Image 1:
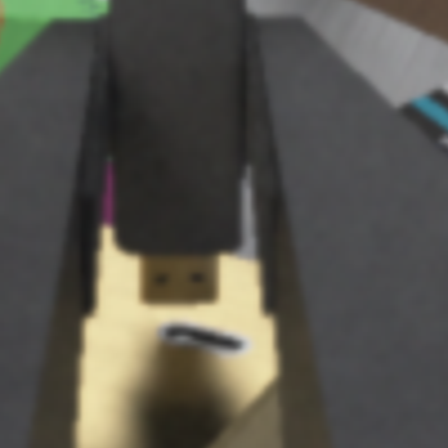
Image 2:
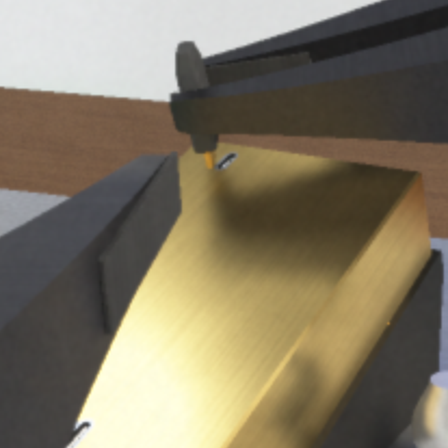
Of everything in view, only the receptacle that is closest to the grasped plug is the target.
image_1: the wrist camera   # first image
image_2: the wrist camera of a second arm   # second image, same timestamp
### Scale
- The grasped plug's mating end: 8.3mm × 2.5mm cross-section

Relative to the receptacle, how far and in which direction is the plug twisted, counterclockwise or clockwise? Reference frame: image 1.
It's twisted 28° counterclockwise.
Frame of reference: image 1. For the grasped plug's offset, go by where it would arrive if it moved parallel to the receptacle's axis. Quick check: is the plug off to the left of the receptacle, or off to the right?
It's off to the left.
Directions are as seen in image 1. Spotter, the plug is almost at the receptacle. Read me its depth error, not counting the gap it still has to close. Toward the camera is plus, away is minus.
-4 mm
